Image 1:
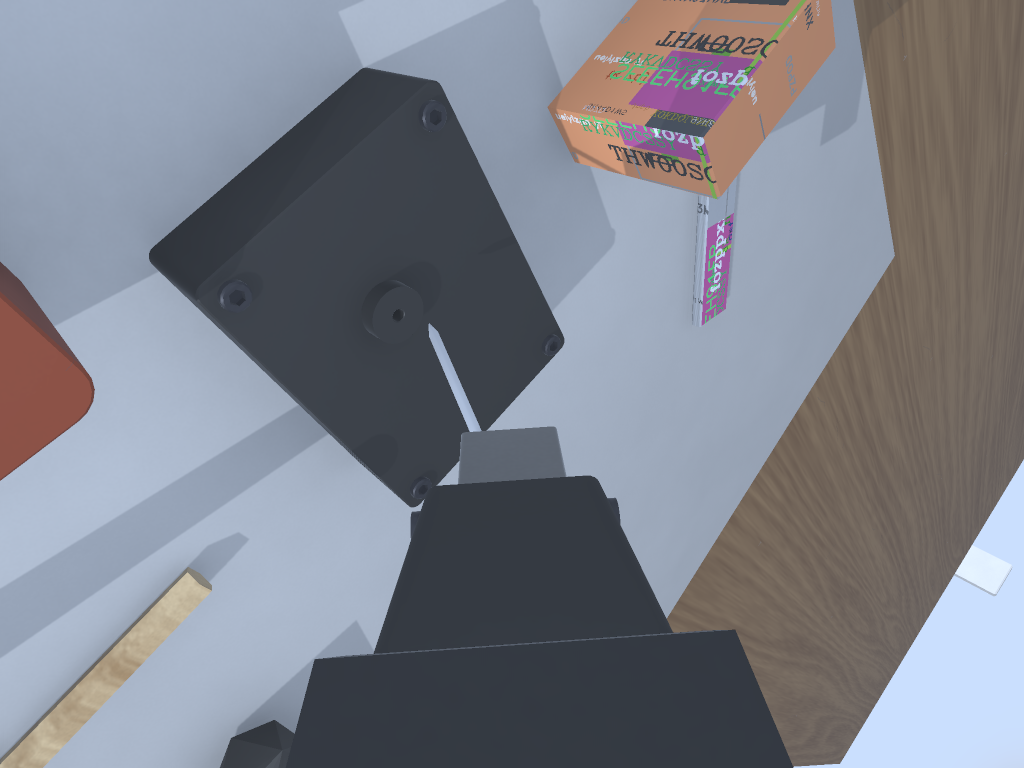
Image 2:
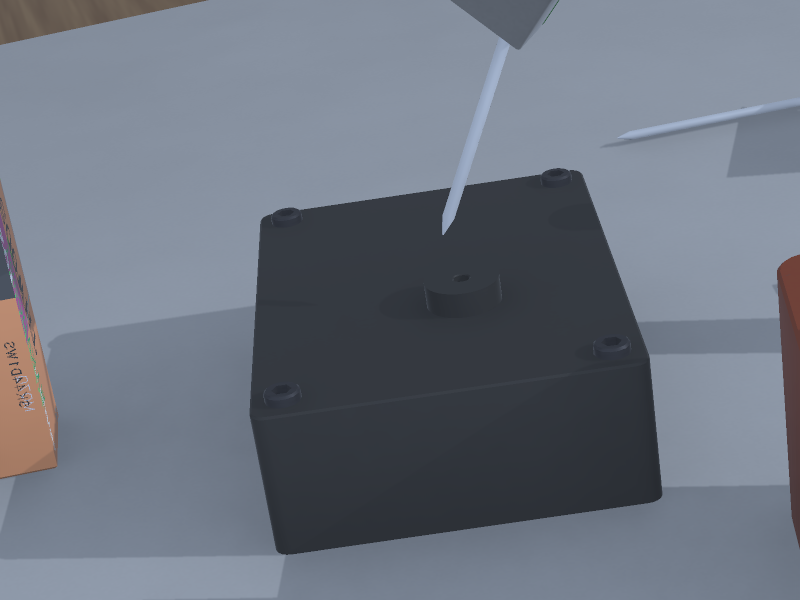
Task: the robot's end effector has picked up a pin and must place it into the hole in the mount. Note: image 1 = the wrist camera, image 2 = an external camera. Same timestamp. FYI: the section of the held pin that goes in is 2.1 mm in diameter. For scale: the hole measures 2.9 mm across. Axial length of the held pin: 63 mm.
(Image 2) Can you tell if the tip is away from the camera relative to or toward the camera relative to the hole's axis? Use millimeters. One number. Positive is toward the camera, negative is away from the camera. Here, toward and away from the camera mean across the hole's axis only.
-0.9

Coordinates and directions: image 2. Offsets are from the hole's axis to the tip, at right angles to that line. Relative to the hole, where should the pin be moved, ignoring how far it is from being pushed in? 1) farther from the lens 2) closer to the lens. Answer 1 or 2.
2

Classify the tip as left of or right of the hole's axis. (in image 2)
Left

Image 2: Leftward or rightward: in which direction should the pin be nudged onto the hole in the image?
Rightward

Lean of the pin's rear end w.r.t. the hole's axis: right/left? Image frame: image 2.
Right

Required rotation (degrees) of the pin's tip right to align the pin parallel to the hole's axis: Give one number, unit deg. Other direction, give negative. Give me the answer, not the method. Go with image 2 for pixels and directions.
25

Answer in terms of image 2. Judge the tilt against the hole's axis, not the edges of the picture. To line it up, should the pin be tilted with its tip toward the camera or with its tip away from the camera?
Tilt it 9° with its tip away from the camera.

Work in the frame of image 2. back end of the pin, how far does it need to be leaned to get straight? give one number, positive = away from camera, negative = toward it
-9°

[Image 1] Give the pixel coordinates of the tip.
[429, 324]

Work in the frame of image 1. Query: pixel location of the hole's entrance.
[398, 315]

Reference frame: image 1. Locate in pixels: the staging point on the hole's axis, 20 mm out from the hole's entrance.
[455, 348]

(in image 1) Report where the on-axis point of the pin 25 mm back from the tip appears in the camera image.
[468, 413]

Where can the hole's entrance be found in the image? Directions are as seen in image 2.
[461, 277]

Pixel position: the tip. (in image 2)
[442, 234]

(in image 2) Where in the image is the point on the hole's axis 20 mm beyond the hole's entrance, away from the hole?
[446, 170]

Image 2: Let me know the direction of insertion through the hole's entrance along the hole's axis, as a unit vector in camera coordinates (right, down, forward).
[0.14, 0.90, 0.42]

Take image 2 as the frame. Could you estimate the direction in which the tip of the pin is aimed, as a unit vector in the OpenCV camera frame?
[-0.29, 0.92, 0.26]

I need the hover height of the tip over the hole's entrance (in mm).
8.1 mm

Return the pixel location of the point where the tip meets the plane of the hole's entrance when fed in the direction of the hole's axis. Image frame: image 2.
[448, 277]

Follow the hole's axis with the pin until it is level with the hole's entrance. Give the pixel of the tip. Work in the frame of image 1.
[407, 311]
